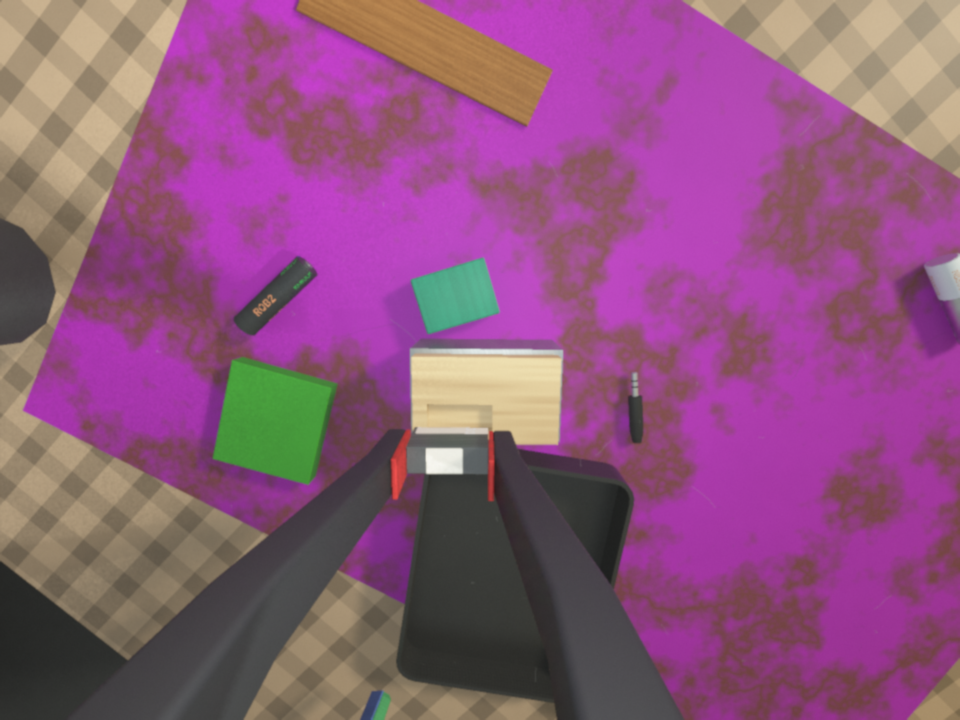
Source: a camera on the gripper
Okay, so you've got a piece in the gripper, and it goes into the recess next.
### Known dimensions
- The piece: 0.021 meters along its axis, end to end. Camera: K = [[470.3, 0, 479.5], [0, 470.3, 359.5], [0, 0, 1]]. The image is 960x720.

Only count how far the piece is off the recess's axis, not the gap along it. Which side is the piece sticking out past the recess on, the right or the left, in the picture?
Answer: left

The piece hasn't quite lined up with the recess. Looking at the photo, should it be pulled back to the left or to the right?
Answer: It should be pulled back to the right.

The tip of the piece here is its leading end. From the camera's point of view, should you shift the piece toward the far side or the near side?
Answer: The far side

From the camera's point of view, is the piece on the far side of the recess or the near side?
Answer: The near side

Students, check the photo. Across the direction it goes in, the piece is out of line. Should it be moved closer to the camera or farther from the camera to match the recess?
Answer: Farther
